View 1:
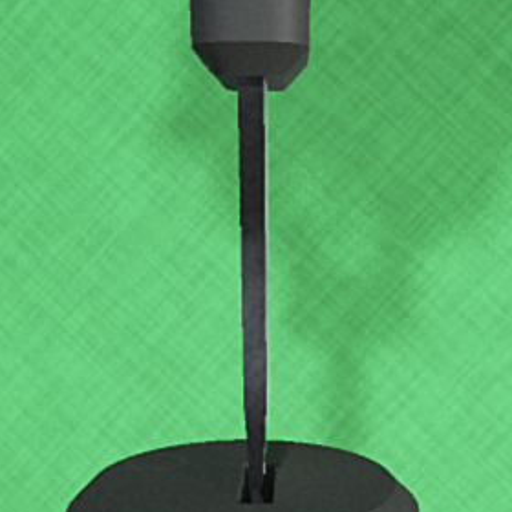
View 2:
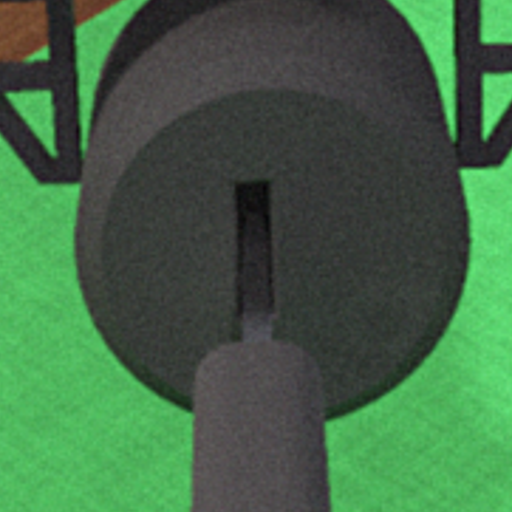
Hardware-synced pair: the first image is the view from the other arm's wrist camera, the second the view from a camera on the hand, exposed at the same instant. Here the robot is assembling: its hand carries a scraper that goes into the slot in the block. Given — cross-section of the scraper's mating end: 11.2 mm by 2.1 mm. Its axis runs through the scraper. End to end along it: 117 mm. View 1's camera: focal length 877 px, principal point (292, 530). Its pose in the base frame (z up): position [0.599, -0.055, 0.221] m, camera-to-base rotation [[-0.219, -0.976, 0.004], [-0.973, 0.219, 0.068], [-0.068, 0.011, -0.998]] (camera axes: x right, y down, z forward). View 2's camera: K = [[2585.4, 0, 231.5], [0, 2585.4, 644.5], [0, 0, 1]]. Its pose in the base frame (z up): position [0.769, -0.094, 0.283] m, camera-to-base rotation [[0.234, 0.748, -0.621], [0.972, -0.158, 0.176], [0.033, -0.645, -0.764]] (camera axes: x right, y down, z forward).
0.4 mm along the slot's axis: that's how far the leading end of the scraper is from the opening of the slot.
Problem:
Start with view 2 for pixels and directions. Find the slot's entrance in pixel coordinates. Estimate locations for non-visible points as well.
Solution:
(254, 250)
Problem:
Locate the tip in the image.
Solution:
(256, 269)
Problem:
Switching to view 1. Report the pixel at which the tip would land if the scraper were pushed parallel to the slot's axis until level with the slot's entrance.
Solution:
(258, 476)
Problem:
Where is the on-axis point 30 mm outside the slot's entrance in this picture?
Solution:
(254, 148)
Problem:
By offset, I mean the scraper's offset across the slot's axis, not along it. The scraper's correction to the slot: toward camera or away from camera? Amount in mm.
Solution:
Toward camera, 1.6 mm.
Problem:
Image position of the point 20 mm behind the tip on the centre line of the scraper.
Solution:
(255, 263)
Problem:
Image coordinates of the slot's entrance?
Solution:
(258, 481)
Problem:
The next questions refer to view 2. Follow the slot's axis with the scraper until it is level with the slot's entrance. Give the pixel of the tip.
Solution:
(256, 268)
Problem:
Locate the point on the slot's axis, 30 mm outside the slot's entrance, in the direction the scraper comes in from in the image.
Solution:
(258, 390)
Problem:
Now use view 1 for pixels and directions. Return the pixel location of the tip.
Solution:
(258, 472)
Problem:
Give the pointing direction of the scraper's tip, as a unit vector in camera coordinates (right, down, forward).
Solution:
[0.00, 0.93, 0.36]
